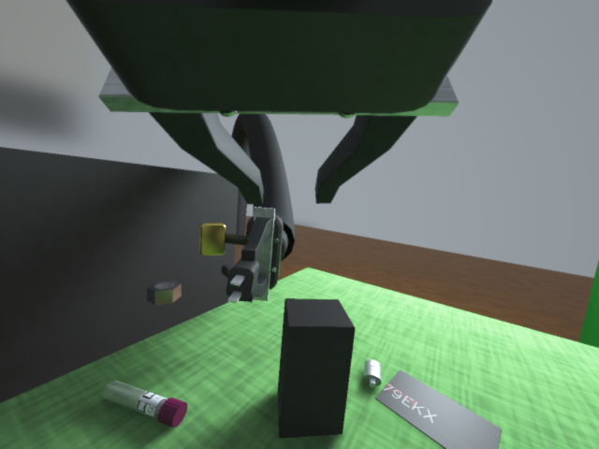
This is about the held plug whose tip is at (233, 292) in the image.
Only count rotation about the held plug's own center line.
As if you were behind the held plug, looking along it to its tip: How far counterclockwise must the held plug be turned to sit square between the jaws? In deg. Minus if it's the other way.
-5
